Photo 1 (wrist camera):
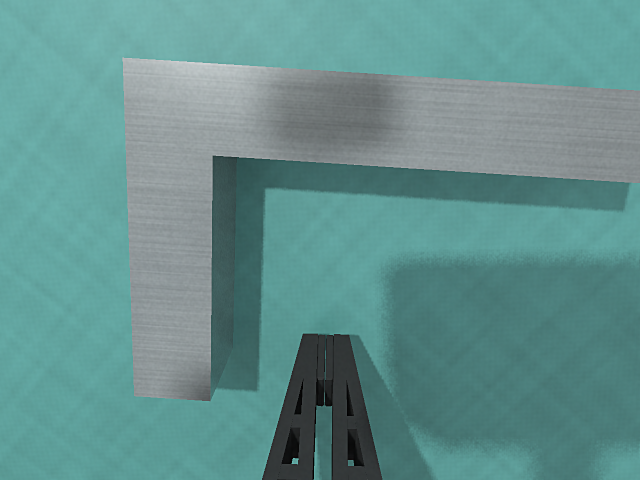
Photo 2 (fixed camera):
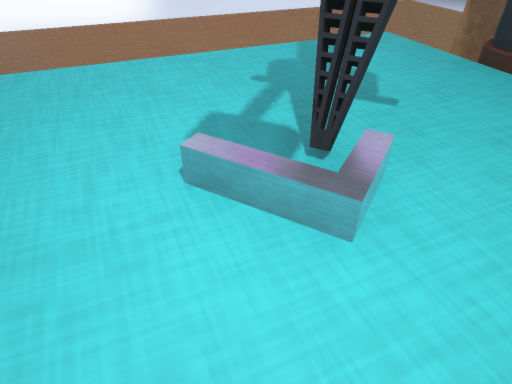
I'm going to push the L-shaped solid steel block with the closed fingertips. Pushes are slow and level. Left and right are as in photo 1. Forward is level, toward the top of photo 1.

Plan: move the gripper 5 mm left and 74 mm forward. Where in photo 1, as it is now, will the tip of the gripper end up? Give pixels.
(307, 79)

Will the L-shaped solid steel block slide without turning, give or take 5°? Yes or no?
Yes

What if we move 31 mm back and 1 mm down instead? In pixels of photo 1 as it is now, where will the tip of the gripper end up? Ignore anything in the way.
(325, 439)
